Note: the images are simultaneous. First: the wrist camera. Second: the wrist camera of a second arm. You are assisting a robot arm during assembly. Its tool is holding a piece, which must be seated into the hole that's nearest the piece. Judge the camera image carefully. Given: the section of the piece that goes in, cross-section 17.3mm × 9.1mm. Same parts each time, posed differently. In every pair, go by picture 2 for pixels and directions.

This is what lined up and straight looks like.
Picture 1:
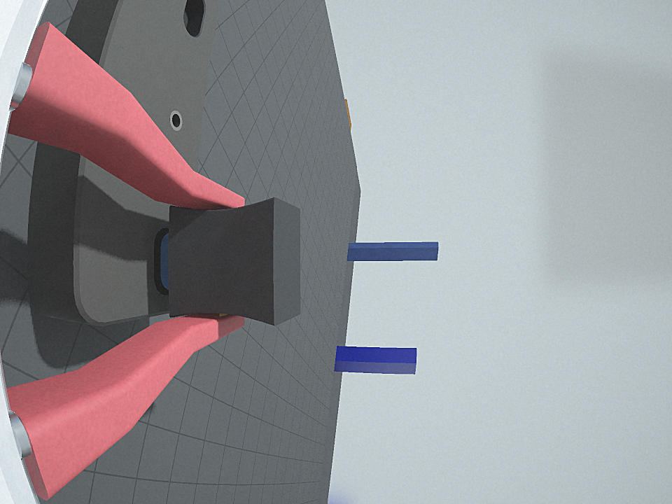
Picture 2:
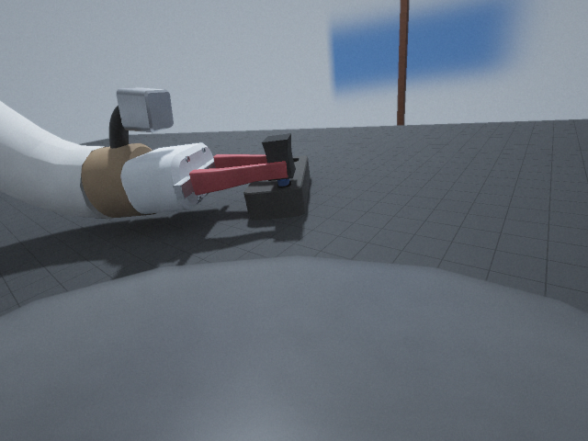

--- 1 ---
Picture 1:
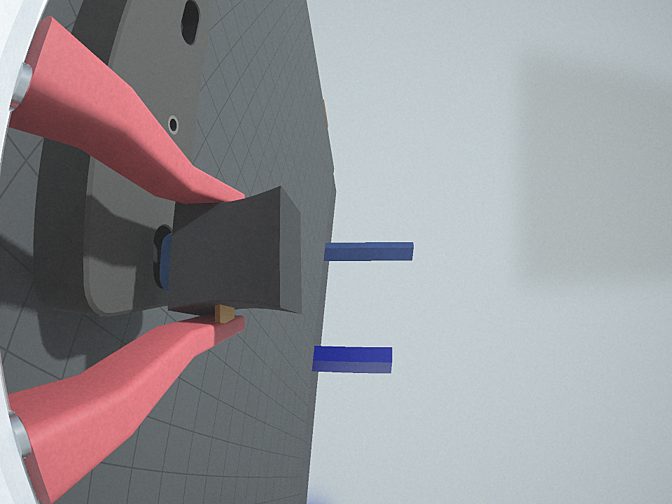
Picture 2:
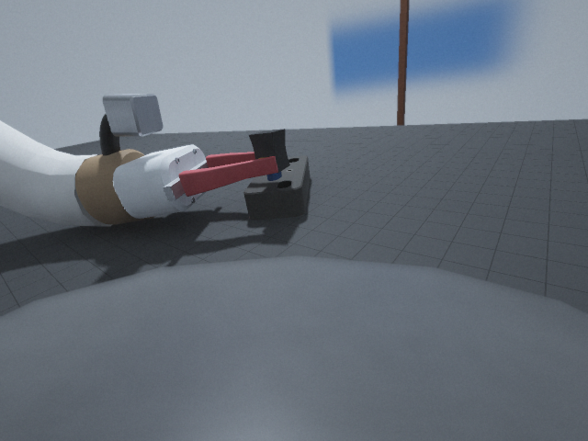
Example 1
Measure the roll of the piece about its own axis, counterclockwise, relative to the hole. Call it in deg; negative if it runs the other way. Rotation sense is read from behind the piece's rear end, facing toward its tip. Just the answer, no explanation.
-12

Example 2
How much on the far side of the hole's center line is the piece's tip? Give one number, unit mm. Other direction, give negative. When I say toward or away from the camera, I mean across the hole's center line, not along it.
-0.5

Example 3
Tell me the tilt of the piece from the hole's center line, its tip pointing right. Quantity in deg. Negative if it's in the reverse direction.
-1

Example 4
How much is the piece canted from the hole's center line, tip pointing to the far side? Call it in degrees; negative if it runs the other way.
-4

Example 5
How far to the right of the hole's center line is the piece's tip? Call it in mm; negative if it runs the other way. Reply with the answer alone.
-7.0

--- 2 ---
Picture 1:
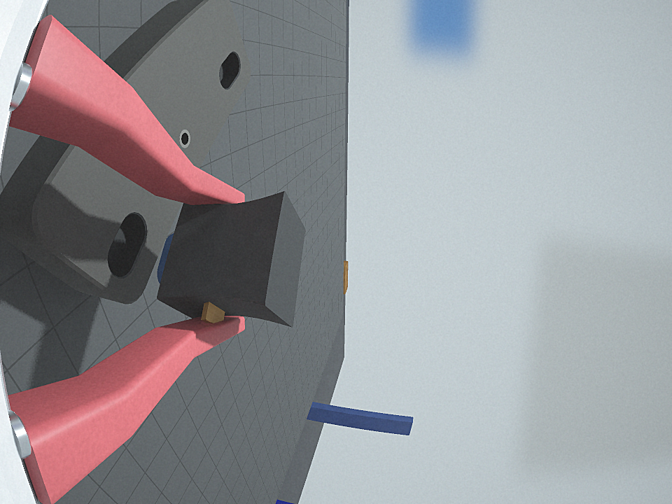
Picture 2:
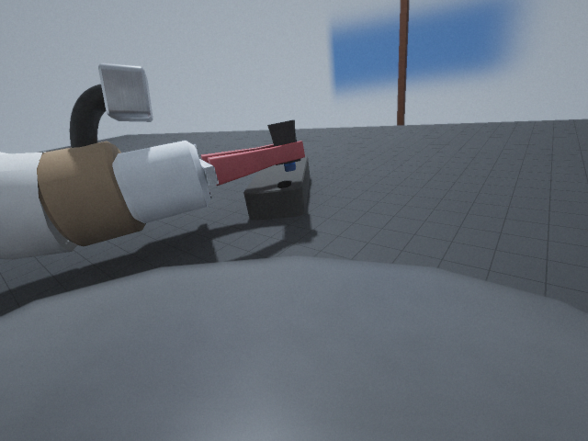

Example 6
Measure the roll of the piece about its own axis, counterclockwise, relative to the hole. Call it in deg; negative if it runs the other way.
4

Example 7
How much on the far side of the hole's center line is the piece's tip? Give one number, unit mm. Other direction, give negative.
-1.0

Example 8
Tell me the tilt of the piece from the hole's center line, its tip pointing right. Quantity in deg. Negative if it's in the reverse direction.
3

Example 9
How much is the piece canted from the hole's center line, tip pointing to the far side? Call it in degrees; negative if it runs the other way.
-6

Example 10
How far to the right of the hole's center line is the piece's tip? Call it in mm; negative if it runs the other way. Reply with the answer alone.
7.2

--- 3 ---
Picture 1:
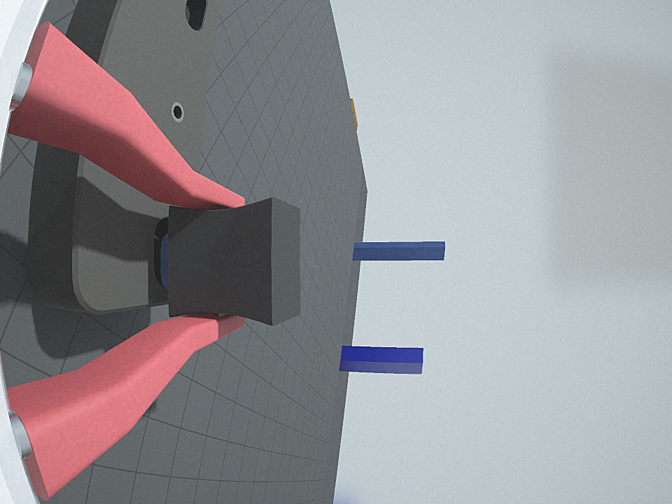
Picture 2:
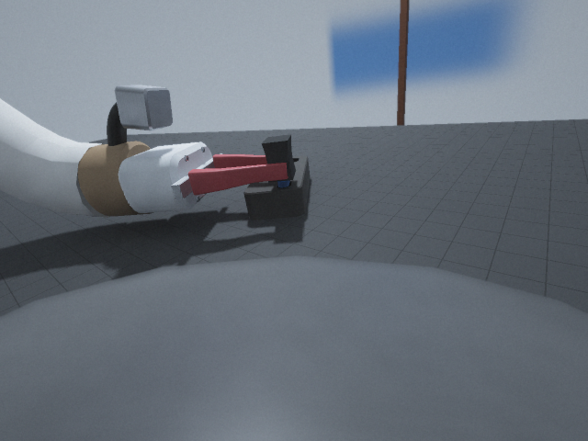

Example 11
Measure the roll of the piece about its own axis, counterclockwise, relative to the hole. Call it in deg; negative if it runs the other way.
0

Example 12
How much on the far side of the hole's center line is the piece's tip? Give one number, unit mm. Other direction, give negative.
-2.8

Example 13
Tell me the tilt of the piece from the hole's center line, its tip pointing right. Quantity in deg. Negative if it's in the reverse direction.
0

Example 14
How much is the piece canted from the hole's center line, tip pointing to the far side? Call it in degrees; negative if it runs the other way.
0
